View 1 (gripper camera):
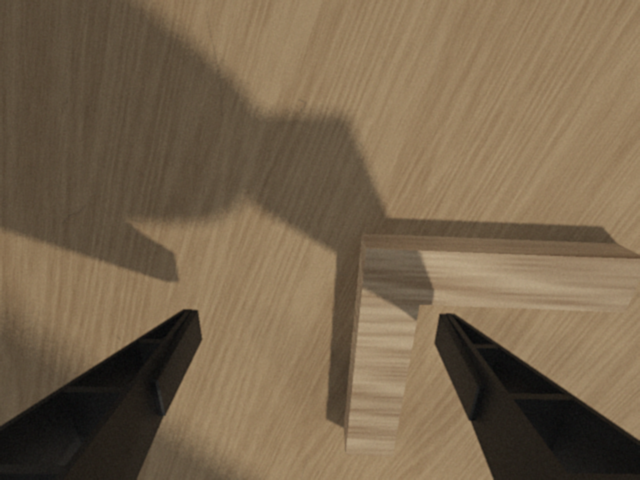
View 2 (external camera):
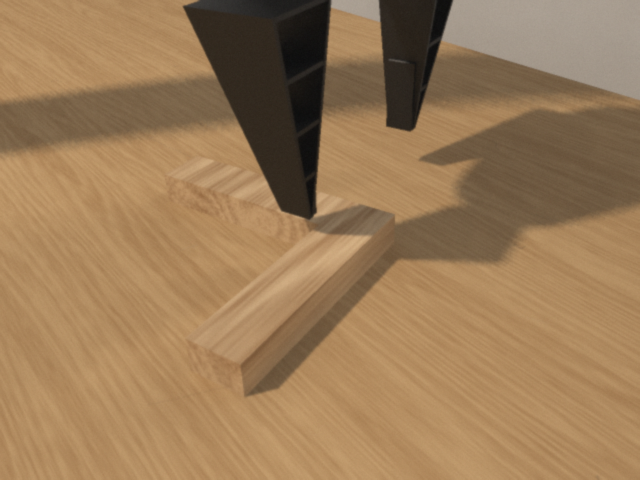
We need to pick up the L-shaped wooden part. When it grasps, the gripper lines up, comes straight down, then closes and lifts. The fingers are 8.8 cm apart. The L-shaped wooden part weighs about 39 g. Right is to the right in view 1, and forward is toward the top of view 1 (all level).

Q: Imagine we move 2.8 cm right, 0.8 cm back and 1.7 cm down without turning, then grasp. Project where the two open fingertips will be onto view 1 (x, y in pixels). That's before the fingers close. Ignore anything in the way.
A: (280, 315) and (485, 319)

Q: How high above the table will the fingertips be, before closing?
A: 0.6 cm

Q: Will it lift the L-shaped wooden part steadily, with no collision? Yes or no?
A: Yes

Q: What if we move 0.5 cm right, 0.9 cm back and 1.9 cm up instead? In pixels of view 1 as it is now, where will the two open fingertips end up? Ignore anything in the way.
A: (201, 380) and (465, 384)

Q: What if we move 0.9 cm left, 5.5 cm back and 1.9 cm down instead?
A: (210, 394) and (390, 396)

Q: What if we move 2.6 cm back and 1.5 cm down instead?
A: (219, 352) and (418, 355)

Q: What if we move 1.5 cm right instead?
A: (240, 324) and (476, 328)

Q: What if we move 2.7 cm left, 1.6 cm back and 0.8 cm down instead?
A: (145, 345) and (359, 348)
